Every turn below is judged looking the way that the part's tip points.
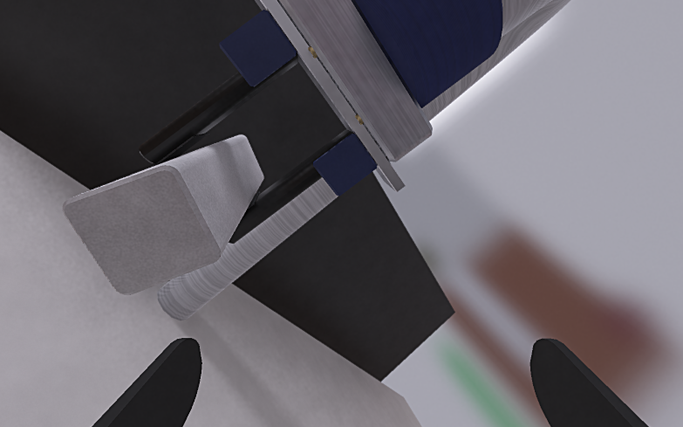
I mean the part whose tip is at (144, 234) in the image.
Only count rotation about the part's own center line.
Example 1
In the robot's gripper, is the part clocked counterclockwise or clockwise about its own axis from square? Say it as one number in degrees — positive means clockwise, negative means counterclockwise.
-16.8

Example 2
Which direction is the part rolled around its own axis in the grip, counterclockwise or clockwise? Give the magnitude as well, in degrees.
16.8 degrees counterclockwise
